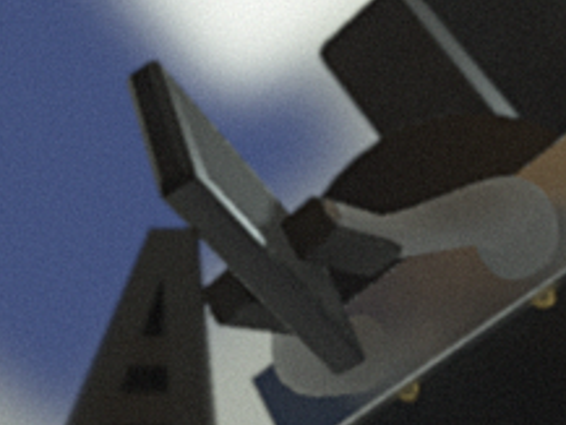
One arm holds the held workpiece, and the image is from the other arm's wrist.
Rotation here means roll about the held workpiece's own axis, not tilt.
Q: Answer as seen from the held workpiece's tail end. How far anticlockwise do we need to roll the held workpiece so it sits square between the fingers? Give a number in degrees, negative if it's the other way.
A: 3
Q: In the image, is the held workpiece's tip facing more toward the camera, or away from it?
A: toward
